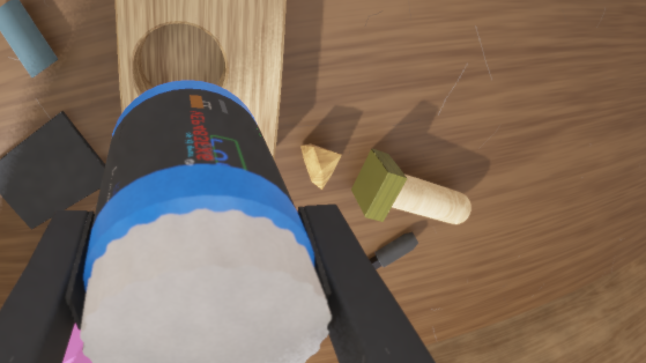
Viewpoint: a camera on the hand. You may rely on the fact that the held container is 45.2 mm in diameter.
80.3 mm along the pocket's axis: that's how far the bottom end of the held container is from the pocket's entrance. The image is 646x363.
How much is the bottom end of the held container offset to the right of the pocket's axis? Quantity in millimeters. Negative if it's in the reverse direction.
11
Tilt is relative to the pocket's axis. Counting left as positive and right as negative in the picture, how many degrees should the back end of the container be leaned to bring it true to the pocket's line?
8°
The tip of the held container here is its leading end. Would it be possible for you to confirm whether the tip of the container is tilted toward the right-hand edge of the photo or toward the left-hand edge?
It is tilted toward the left-hand edge.
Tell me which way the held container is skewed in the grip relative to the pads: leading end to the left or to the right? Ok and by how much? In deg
Left, 3 deg
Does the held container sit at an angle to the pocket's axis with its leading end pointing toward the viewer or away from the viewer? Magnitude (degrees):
Toward, 2 deg
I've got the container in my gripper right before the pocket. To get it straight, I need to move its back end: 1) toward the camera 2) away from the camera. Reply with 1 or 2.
1
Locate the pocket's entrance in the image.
(178, 70)
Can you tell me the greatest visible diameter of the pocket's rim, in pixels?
94 px
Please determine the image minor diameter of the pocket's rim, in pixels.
90 px
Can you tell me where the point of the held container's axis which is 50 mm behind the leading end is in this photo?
(199, 270)
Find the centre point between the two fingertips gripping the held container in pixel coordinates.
(196, 227)
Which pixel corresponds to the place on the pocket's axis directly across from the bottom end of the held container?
(152, 136)
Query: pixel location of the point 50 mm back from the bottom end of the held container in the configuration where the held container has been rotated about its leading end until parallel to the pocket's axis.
(165, 258)
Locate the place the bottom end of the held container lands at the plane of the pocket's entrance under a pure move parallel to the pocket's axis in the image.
(199, 77)
